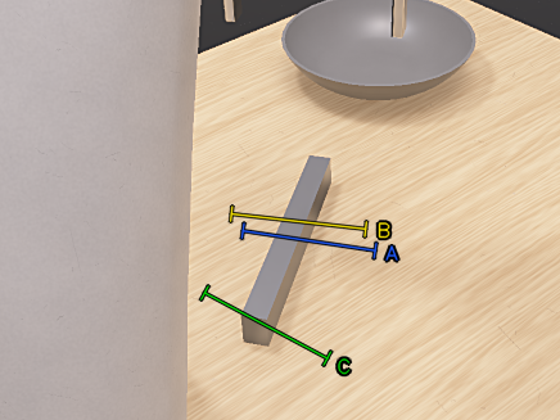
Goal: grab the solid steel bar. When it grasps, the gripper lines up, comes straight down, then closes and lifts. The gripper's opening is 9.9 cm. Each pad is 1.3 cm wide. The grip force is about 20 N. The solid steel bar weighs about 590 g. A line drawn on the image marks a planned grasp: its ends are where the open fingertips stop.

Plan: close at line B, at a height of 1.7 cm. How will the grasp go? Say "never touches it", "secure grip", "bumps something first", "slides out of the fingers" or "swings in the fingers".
secure grip
